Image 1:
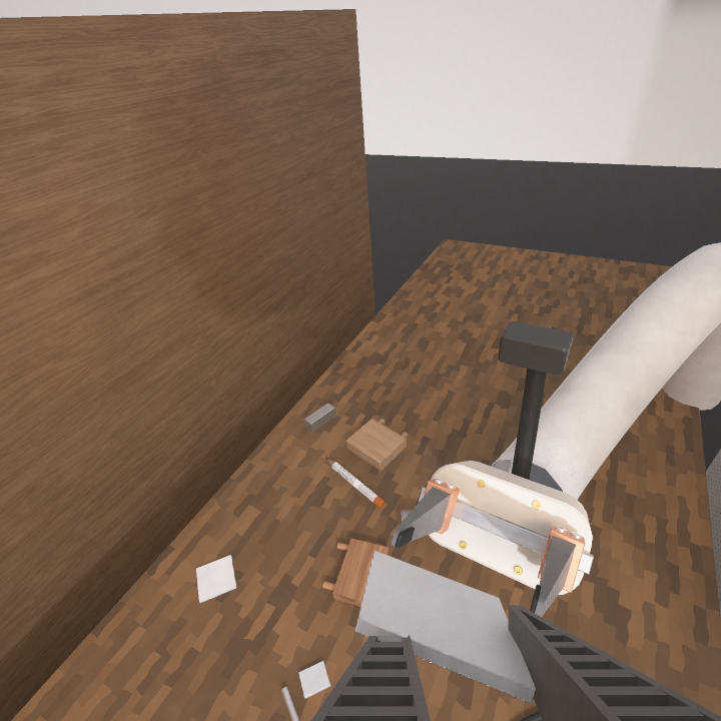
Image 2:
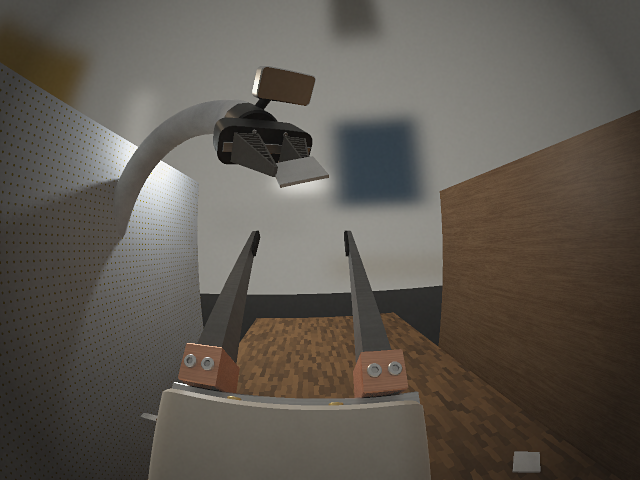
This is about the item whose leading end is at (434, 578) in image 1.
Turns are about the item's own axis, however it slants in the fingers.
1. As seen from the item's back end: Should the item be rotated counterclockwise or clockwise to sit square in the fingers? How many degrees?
Counterclockwise, 18°
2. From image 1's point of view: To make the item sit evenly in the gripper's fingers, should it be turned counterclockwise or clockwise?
Counterclockwise
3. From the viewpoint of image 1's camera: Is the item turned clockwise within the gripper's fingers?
Yes
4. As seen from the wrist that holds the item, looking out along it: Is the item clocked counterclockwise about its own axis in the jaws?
No
